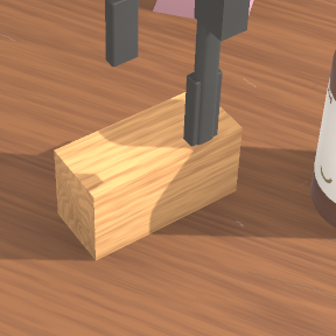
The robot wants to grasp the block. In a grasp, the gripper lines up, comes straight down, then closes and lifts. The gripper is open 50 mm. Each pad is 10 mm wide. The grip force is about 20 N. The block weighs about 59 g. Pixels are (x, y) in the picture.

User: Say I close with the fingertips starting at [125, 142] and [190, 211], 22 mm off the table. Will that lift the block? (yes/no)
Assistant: yes
